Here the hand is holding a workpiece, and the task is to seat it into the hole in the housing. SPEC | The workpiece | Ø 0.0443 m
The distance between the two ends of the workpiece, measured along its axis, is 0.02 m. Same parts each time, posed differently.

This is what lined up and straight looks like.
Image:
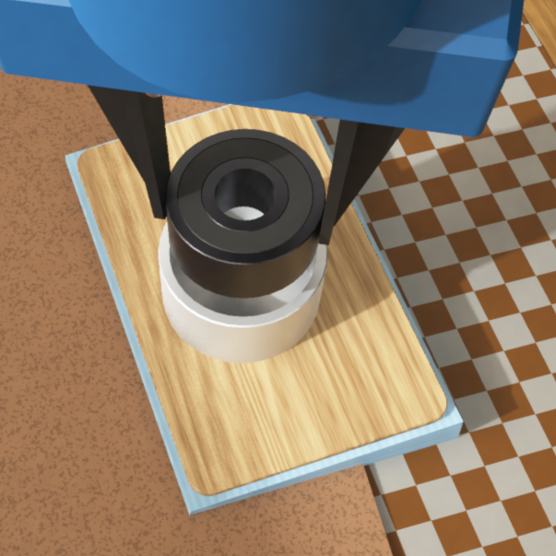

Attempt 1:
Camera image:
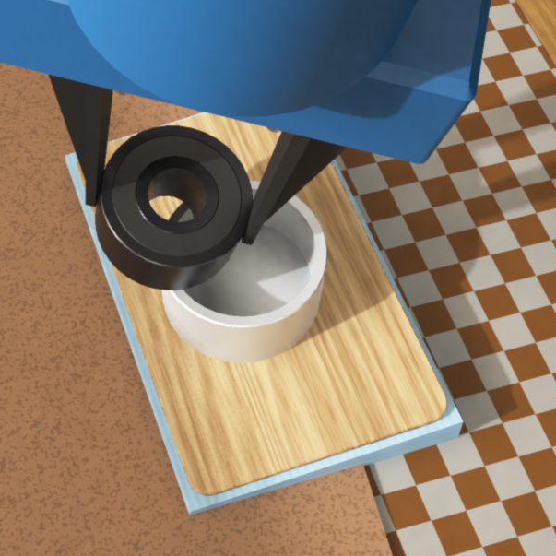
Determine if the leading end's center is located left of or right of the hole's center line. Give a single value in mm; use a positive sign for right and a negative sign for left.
-22.7
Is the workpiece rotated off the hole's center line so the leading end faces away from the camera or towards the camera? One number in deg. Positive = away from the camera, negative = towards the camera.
+9
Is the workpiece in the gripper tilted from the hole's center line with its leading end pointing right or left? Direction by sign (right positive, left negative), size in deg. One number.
-11
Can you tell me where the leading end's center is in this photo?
(167, 221)
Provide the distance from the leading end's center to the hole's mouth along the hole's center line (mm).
5.3 mm

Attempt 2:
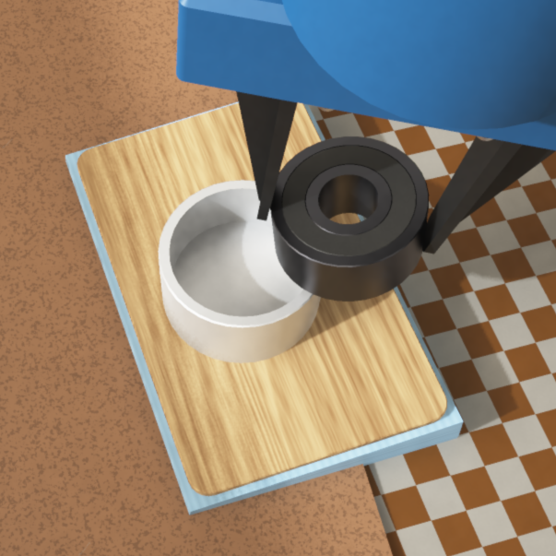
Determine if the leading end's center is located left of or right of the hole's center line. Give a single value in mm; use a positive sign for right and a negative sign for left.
+30.8
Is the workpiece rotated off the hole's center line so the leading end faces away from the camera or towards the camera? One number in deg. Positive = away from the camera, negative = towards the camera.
-1
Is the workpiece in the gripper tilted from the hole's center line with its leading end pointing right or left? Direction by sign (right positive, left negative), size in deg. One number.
+6
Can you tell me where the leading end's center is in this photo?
(348, 236)
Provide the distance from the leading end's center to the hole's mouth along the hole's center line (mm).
2.6 mm

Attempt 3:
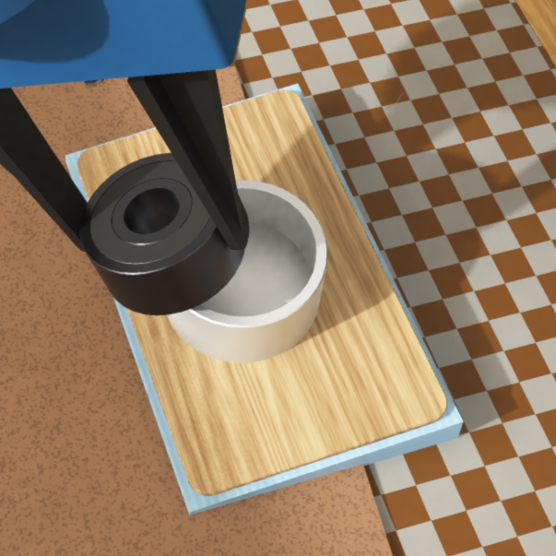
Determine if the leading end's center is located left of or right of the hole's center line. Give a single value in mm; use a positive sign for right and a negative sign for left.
-20.8
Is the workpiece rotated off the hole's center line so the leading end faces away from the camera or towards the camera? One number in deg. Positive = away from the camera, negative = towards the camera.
-10
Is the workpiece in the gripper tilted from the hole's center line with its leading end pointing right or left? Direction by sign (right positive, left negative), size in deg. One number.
+16
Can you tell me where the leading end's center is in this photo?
(173, 254)
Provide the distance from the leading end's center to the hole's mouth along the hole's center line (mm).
7.2 mm
